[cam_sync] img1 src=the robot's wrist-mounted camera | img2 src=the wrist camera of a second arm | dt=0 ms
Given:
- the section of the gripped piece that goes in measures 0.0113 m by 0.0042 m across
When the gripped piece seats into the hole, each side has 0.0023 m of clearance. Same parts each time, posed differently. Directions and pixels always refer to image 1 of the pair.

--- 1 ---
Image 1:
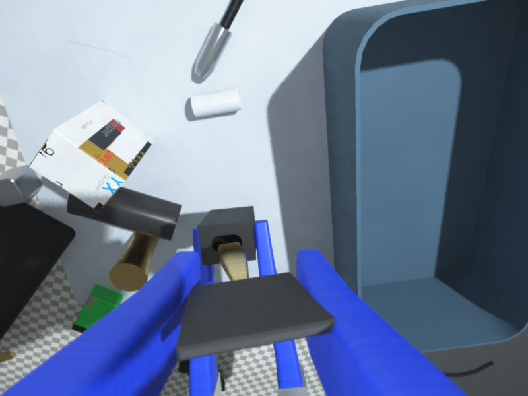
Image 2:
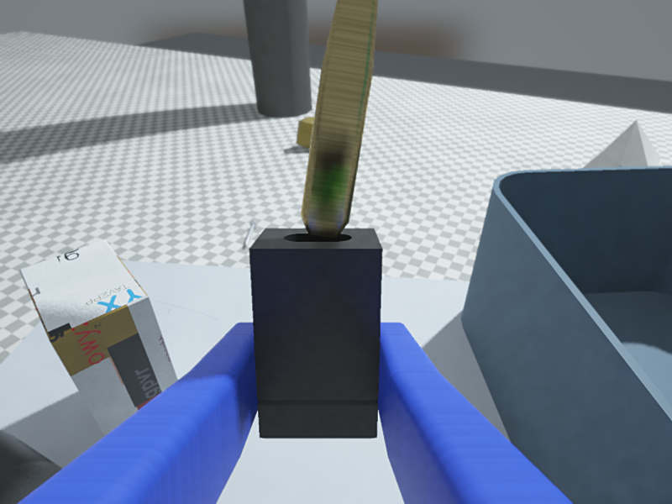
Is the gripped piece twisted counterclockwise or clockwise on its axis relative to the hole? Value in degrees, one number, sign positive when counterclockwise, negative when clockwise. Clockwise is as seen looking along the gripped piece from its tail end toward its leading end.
0
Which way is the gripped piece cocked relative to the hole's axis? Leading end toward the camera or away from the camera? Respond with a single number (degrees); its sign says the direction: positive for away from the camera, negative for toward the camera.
10
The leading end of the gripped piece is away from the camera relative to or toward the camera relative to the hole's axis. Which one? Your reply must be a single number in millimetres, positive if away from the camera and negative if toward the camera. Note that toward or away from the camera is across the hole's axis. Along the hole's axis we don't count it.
0.8
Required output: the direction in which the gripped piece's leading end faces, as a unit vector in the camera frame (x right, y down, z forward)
[-0.15, -0.01, 0.99]
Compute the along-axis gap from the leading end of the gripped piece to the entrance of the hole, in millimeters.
0.7

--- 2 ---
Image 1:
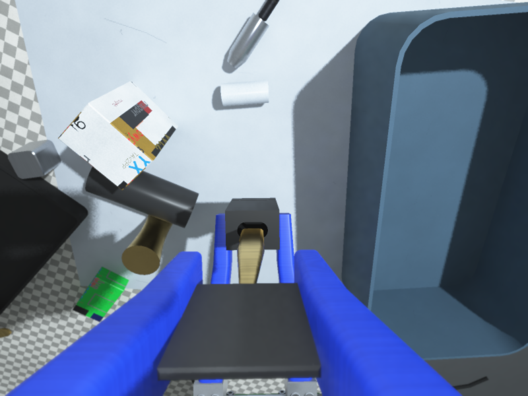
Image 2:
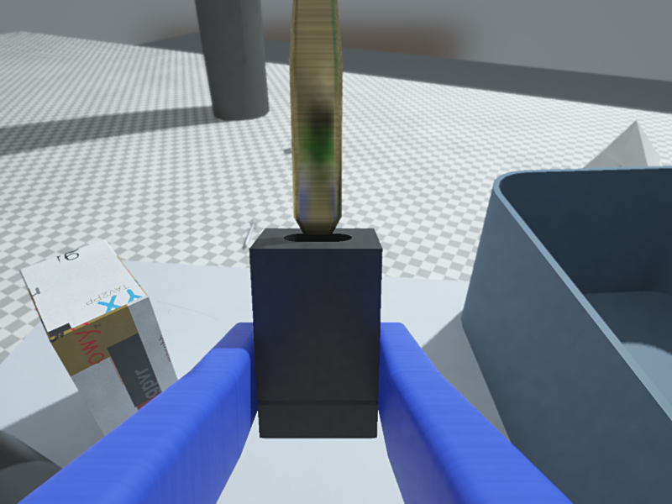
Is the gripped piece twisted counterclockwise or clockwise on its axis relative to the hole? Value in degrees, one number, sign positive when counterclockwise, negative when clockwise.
0
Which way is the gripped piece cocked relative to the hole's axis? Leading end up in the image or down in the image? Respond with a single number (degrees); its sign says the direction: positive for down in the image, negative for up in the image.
0
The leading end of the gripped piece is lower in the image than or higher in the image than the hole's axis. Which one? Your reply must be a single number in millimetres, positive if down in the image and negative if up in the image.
0.0
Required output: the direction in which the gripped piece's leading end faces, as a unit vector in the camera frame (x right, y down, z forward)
[-0.01, -0.14, 0.99]
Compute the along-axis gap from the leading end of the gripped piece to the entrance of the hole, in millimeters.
0.9

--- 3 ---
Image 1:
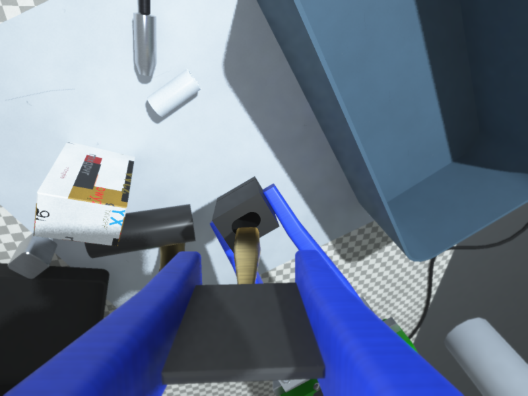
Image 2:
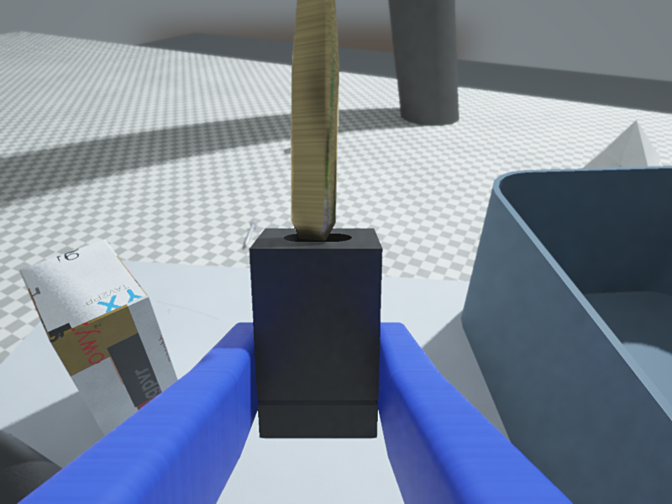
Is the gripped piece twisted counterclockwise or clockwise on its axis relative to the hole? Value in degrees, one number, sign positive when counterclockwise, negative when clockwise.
-30
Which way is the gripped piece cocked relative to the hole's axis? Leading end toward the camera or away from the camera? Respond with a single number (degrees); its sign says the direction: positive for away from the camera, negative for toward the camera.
6
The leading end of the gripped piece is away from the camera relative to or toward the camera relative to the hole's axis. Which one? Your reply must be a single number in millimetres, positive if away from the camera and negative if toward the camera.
3.2
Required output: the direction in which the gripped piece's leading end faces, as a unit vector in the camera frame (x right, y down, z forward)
[-0.04, -0.15, 0.99]
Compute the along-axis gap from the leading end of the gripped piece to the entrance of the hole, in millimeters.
0.4

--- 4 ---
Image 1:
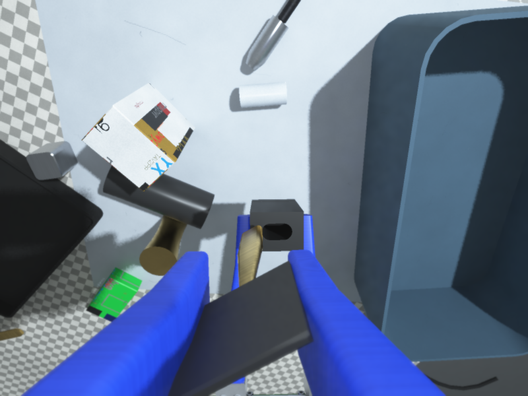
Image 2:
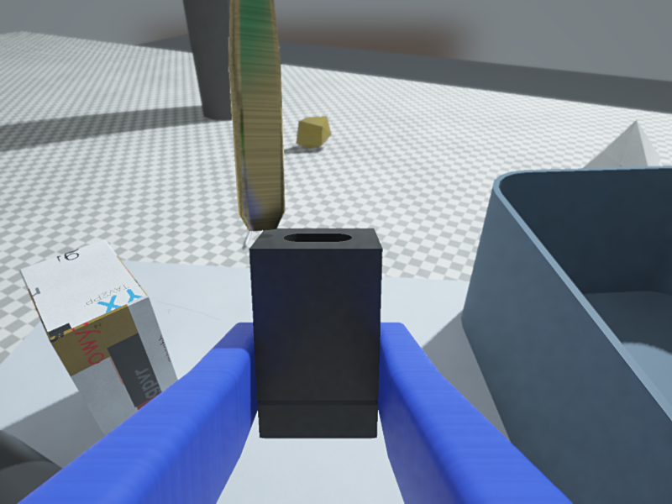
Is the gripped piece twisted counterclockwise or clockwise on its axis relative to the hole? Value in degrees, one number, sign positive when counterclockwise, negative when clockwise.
28
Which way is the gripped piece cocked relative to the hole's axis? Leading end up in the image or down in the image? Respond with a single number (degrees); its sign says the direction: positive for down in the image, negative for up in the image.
0
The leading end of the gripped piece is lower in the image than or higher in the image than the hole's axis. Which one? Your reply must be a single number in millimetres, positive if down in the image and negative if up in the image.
-1.0
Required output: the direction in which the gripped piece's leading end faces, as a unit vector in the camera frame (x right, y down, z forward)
[-0.01, -0.14, 0.99]
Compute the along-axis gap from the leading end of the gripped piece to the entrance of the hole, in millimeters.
1.7

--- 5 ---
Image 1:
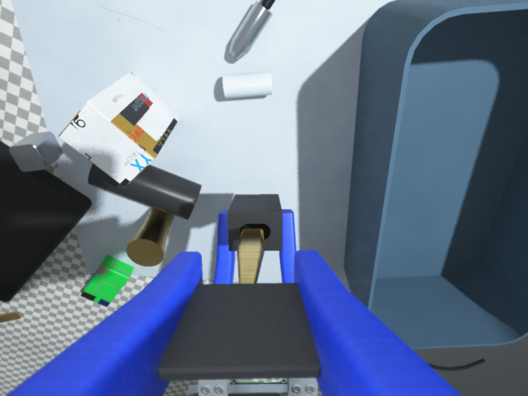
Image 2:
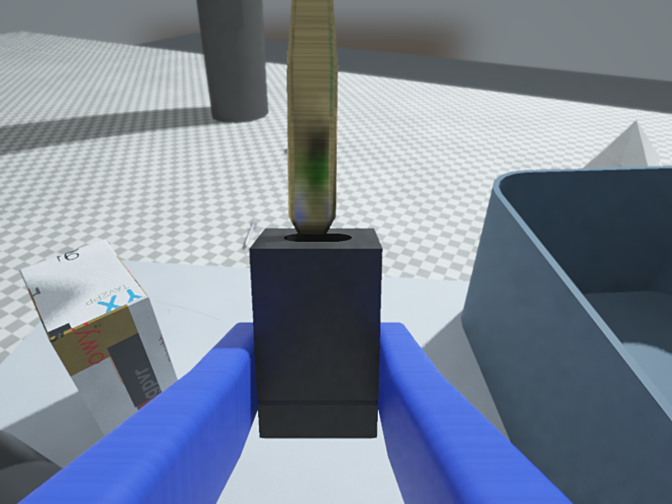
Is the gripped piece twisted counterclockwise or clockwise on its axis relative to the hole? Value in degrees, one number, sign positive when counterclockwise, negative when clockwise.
0
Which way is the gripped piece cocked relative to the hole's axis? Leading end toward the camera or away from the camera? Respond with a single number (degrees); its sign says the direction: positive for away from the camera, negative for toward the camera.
4
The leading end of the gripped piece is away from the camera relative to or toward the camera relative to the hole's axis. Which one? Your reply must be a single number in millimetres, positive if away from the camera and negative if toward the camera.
-0.7
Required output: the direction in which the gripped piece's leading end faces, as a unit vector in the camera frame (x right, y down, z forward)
[-0.01, -0.14, 0.99]
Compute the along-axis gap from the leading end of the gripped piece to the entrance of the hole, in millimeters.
0.8

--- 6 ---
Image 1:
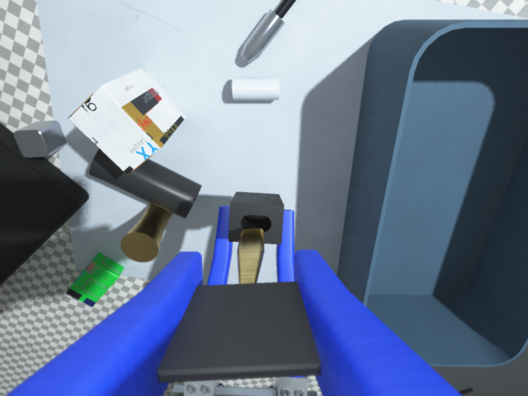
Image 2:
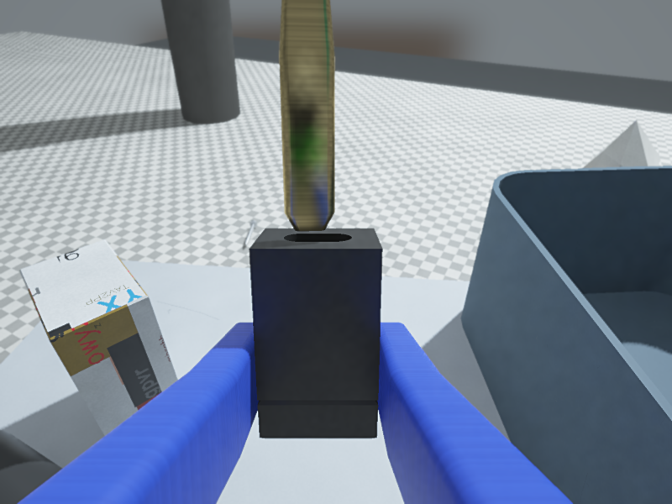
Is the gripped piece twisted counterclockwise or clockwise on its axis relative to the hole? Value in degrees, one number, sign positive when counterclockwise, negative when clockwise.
6
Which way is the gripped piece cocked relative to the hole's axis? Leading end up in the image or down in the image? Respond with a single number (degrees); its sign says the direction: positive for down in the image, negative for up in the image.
0
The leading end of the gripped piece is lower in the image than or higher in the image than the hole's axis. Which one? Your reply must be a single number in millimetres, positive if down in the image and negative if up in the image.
3.2
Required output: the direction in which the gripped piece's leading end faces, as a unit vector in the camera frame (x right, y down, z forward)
[-0.01, -0.14, 0.99]
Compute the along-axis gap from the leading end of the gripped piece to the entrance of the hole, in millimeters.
2.5
